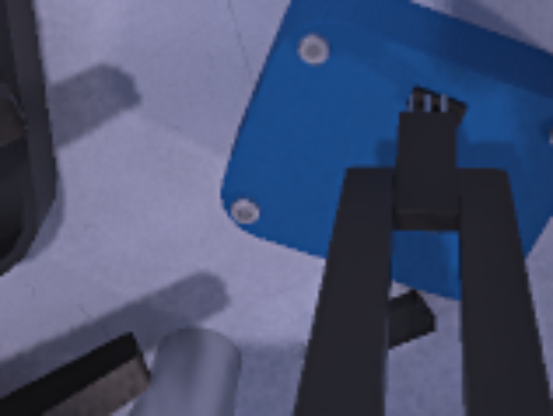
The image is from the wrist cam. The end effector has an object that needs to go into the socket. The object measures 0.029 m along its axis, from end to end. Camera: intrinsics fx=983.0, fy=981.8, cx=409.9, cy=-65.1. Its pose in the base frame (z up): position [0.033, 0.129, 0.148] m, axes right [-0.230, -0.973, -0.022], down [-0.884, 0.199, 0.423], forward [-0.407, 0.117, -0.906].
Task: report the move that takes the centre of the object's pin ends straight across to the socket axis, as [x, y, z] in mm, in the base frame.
[-2.8, -0.8, 0.0]
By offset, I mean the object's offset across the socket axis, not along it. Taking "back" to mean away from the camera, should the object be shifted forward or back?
back
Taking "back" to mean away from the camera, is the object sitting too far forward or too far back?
too far forward
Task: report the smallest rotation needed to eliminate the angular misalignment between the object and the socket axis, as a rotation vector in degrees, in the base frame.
[0, 0, 0]
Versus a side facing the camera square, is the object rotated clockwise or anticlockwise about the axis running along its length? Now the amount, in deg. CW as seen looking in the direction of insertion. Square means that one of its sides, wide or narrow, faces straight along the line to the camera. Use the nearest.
0°
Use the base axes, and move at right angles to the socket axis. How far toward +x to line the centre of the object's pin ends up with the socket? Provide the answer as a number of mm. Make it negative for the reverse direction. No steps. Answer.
-2.8
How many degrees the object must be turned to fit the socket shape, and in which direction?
22° clockwise
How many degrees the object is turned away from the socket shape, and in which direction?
22° counterclockwise
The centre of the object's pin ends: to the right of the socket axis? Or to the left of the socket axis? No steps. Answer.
Left
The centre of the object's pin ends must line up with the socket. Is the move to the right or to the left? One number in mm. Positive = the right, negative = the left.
1.4
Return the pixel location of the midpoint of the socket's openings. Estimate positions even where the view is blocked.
(436, 109)
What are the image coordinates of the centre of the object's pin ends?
(427, 96)
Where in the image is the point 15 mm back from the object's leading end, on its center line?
(426, 155)
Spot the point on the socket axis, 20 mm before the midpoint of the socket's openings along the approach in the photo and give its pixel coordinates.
(436, 191)
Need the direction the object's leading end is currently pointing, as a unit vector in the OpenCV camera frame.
[0.02, -0.42, 0.91]
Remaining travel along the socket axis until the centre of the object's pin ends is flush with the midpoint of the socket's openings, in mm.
0.2 mm
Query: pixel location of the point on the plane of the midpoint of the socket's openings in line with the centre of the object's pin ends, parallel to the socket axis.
(427, 95)
